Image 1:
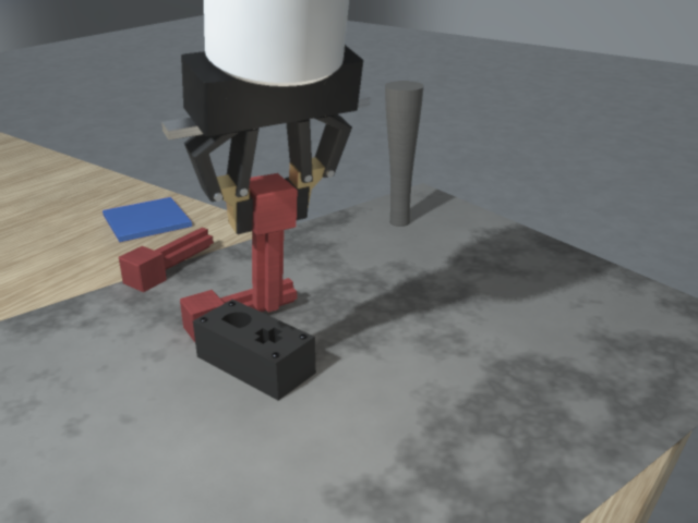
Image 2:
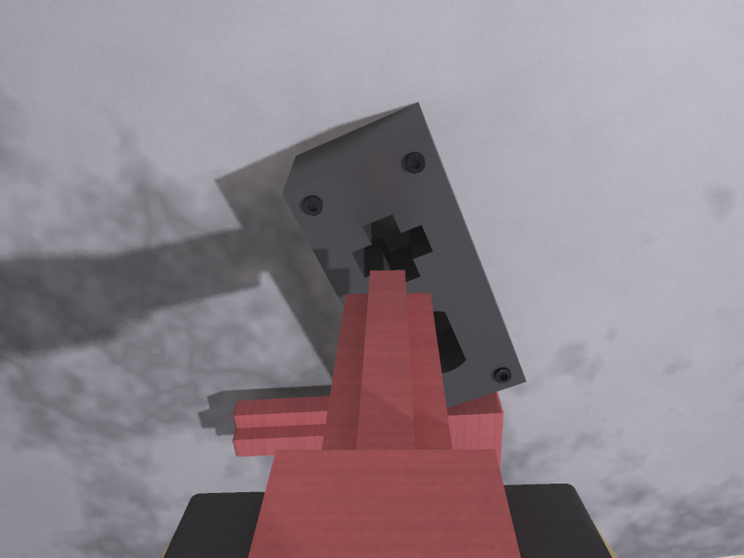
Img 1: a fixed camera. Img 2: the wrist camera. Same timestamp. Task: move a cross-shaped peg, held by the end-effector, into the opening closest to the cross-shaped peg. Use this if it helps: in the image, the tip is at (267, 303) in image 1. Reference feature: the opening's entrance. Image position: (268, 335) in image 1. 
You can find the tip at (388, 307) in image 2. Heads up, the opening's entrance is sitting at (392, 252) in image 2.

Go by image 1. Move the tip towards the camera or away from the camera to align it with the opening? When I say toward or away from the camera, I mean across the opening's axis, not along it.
Towards
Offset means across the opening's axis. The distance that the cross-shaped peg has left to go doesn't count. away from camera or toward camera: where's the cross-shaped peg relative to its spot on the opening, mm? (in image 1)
away from camera, 3 mm
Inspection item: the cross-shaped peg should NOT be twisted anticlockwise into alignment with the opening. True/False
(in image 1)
False
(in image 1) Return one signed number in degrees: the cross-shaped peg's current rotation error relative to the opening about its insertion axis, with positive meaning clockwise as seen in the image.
22
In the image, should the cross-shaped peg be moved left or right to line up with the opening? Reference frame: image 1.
Left
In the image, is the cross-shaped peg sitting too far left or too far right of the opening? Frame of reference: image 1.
Right
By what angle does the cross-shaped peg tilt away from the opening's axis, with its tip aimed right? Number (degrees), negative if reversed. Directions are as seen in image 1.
-3
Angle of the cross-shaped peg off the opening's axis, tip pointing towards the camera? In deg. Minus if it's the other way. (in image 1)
-3
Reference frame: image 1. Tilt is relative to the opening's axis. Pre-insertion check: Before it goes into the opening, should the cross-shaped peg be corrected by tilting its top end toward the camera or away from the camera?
Its top end should be tilted 3° away from the camera.
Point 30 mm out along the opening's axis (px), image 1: (265, 296)
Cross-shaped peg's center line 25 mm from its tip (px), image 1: (267, 271)
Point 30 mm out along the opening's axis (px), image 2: (397, 315)
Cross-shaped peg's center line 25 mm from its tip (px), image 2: (387, 371)
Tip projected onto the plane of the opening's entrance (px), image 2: (385, 260)
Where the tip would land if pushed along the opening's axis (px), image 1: (269, 333)
